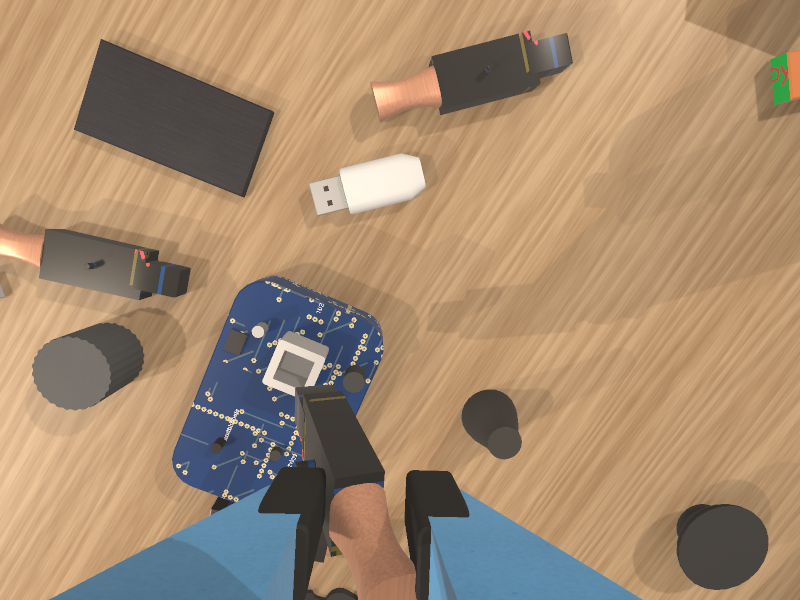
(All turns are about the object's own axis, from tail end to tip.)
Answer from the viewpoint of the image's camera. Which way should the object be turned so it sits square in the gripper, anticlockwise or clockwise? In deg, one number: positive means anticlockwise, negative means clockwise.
1
